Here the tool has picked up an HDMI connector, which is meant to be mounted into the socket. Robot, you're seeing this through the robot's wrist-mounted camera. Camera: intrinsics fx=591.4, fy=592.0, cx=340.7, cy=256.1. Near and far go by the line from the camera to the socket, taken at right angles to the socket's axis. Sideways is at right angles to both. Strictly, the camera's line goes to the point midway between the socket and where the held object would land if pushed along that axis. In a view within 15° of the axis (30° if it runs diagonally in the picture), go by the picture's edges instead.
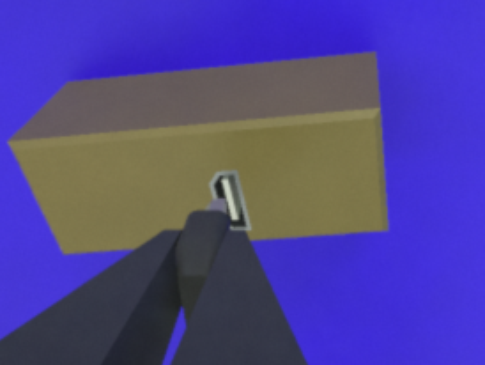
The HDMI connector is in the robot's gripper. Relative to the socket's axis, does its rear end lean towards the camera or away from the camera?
towards
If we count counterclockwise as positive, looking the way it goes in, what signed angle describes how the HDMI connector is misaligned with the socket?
-6°
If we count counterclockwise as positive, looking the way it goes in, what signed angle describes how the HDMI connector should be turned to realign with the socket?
6°
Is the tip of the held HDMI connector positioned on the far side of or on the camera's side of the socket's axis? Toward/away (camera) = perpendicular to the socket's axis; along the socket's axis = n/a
camera's side
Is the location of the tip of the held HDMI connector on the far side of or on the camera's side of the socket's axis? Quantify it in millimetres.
camera's side, 1.6 mm
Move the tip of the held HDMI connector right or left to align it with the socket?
right
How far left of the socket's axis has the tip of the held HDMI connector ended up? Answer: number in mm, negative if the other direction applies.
0.7
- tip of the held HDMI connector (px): (218, 227)
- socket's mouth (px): (229, 202)
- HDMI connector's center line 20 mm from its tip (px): (204, 279)
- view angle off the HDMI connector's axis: 30°
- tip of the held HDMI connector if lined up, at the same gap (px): (219, 233)
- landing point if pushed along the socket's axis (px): (228, 196)
